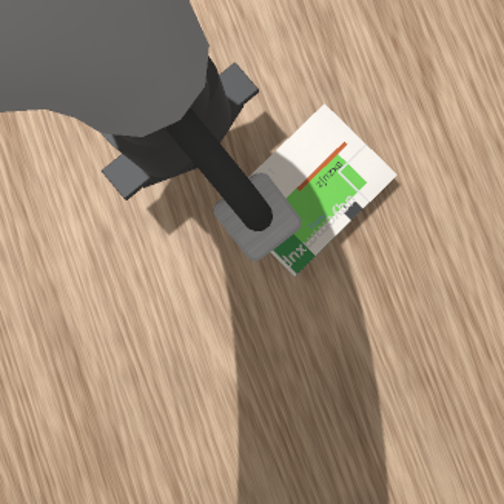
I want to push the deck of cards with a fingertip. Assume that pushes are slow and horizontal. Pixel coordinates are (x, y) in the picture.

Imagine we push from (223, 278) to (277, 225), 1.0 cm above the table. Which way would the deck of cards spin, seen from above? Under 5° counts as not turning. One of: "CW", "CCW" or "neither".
neither
